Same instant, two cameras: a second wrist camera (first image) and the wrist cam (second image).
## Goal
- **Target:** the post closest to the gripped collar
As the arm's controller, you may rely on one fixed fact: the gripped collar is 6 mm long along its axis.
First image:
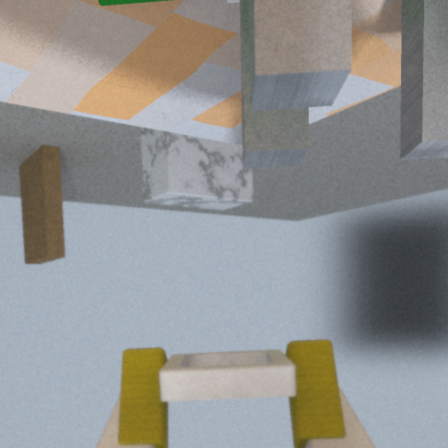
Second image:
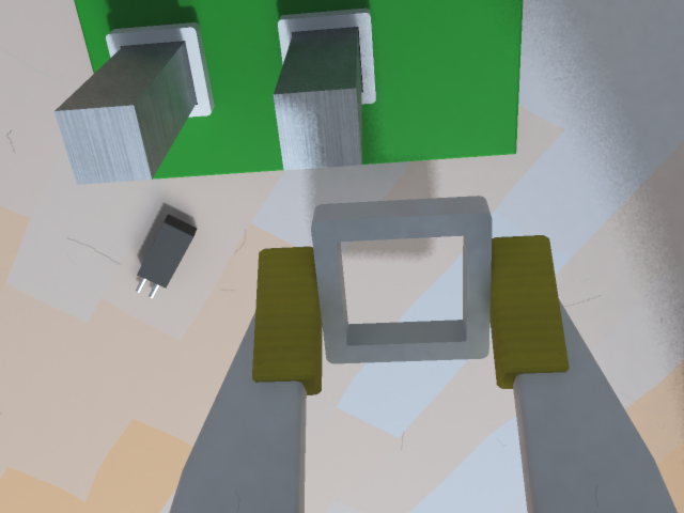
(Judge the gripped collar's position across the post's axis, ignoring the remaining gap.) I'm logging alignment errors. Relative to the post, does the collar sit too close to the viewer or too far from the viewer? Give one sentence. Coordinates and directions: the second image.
It sits too far from the viewer.
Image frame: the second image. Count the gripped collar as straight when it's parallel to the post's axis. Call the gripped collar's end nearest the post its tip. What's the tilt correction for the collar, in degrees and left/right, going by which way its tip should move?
2° left
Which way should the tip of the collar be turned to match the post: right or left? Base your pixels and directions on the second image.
Left
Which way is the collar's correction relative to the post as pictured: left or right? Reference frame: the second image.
Left
